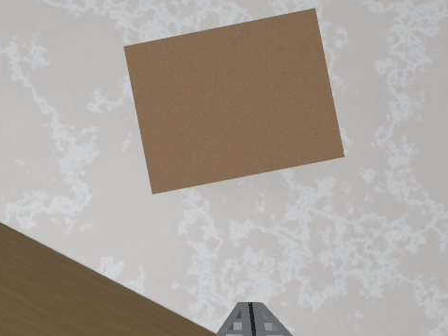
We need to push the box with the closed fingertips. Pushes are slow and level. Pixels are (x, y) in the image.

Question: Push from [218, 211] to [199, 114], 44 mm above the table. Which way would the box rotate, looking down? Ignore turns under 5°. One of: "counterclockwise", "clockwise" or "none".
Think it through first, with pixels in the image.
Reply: In the image, it goes mostly up.
The center of mass is at [233, 112].
The push's line passes left of the center of mass.
Pushing up, left of the center of mass, turns it clockwise.
Answer: clockwise
